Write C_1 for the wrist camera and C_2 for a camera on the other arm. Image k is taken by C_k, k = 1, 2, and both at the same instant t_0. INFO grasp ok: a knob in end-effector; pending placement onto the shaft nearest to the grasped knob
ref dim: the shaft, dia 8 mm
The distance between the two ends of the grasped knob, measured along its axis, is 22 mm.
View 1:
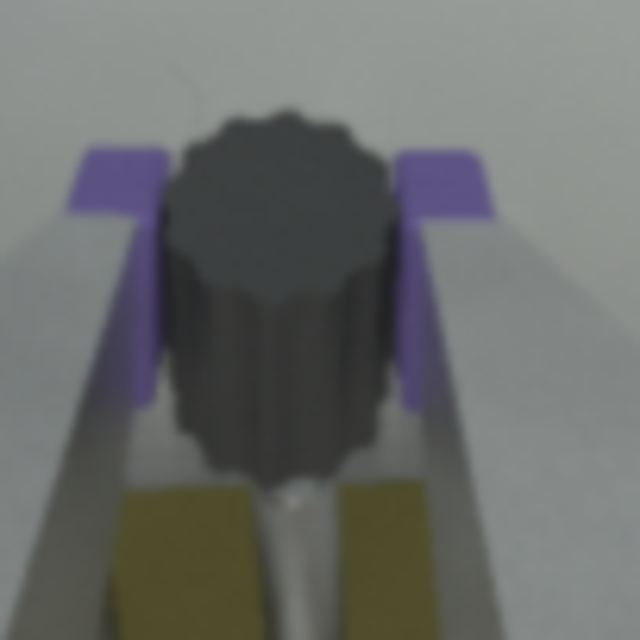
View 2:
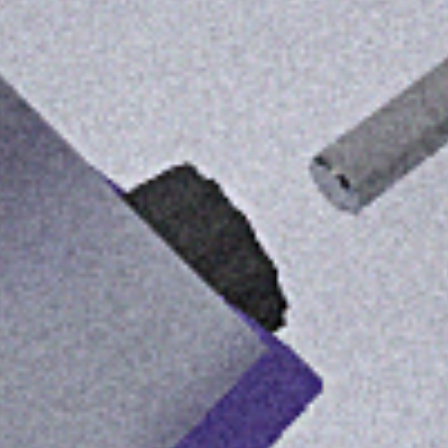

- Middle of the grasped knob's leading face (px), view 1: [279, 380]
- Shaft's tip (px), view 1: [290, 463]
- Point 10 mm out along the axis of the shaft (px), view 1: [283, 382]
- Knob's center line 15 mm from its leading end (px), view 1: [279, 260]
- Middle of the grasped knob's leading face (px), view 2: [229, 246]
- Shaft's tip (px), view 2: [330, 188]
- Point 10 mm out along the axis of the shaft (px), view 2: [258, 243]
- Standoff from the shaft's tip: 13 mm
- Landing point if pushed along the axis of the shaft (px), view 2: [326, 173]
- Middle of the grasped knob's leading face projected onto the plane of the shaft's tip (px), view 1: [289, 489]
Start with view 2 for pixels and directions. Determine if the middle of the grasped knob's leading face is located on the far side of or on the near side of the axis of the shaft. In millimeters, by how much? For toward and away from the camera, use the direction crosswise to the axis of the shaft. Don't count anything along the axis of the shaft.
2 mm to the near side
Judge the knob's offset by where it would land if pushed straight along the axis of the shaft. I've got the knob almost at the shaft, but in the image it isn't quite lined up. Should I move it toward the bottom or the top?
bottom
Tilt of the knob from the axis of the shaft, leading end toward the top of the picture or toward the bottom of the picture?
Down
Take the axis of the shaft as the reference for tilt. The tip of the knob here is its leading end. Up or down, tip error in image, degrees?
Down 6°
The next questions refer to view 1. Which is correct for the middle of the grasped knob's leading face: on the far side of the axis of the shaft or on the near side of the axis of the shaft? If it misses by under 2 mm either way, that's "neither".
Near side
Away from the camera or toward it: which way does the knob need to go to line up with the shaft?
away
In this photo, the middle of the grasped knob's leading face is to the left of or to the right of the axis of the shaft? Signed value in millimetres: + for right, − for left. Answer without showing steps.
0
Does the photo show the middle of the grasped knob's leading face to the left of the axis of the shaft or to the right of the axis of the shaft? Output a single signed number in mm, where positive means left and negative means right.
0
